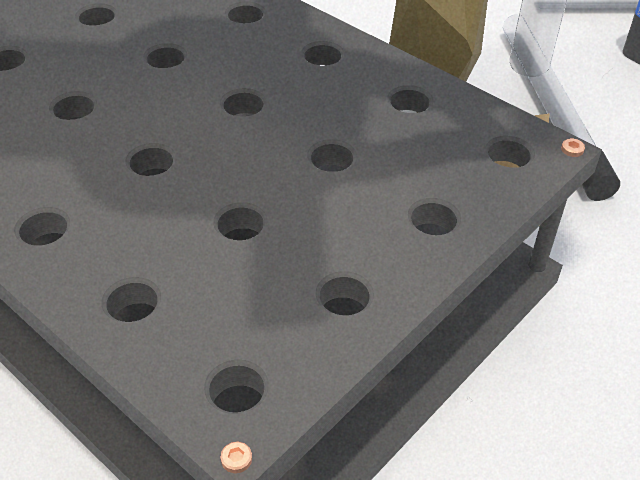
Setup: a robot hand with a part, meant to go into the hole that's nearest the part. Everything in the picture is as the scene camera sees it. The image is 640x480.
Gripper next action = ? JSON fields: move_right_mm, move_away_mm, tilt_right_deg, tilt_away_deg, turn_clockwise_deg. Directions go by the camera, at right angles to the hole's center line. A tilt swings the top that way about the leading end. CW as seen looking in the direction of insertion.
{"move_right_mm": 0.2, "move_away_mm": 0.4, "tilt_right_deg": 0, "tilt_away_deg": 0, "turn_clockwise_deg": 0}
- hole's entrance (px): (510, 151)
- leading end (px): (528, 66)
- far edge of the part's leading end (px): (531, 56)
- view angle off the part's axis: 57 degrees
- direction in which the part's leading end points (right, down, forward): [-0.02, 0.69, 0.72]
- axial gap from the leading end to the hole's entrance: 26 mm
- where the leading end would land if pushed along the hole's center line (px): (508, 152)
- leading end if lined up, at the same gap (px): (530, 65)
